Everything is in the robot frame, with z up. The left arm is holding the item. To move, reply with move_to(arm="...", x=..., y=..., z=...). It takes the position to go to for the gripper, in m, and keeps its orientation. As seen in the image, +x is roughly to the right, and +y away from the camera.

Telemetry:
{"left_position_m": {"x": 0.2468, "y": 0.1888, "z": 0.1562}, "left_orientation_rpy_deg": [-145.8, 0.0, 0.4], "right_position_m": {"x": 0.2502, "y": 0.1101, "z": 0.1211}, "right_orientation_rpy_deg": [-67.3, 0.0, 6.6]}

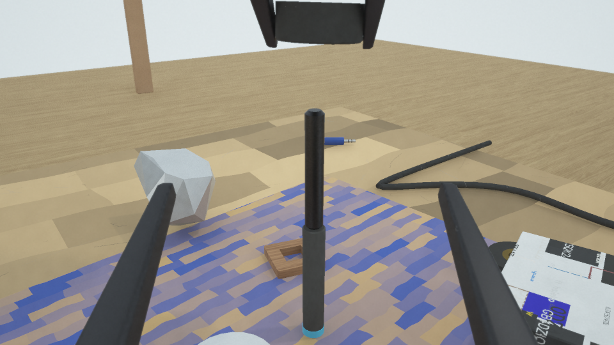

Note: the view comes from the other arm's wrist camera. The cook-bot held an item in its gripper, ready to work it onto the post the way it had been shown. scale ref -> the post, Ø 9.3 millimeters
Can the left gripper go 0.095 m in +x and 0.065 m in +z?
move_to(arm="left", x=0.3418, y=0.1888, z=0.2212)
